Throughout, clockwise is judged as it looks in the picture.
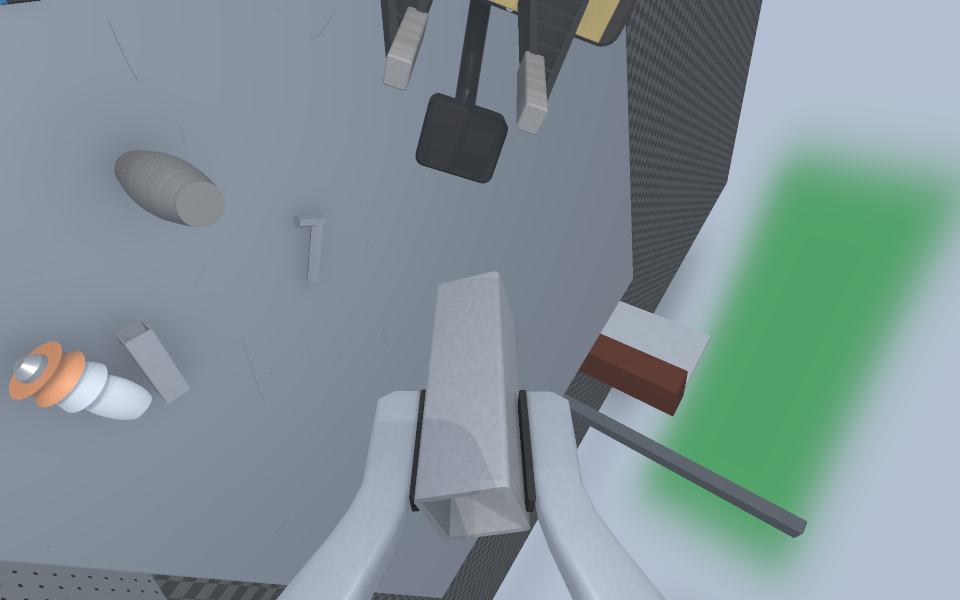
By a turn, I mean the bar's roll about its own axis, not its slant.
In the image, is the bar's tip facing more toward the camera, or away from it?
Away
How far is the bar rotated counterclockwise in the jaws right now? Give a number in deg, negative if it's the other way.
17
